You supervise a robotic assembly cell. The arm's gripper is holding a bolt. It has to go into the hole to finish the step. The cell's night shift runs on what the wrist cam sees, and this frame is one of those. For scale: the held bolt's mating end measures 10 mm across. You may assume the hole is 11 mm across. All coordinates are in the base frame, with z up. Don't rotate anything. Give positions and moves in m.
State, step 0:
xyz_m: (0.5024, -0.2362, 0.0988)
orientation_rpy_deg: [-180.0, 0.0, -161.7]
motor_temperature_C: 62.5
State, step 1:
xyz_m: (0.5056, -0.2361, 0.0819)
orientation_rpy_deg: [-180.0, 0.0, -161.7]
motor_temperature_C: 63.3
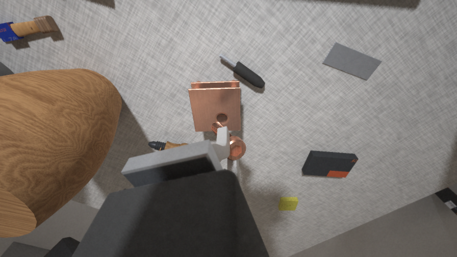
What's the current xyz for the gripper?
(0.5056, -0.2361, 0.0819)
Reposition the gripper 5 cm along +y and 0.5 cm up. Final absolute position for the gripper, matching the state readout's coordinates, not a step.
(0.5056, -0.1861, 0.0869)
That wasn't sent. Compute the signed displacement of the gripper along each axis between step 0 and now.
(0.0032, 0.0001, -0.0169)
